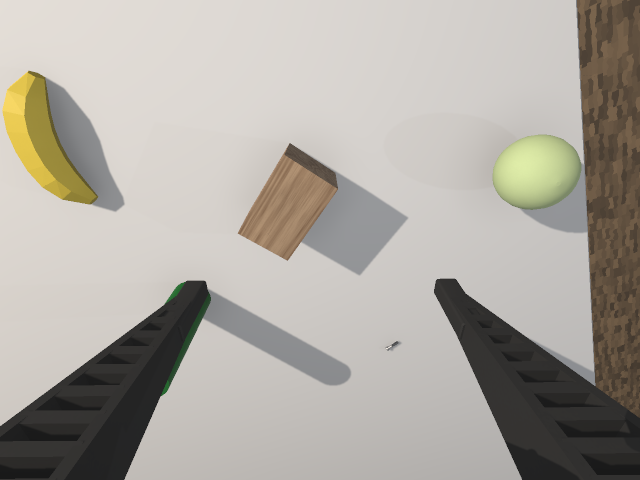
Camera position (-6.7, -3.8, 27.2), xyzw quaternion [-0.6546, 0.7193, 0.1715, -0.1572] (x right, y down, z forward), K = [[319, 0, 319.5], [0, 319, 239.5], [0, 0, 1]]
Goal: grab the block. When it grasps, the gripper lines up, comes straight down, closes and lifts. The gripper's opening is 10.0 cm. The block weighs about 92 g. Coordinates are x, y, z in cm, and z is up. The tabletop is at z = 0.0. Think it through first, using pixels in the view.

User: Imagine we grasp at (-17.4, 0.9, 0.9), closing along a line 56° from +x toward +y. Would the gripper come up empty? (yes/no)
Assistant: Open fingertips: (225, 192) and (326, 241)
Their height above the table: 0.9 cm
Way in: clear.
The fingers overlap it by 3.7 cm from their tips.
Width at the pads: 4.6 cm
Once gripped, the pads press on it head-on.
Weight: about 92 g
Center of mass: (288, 201), 2.4 cm horizontally from the middle of where it's gripped
The pads can hold that.
Answer: no
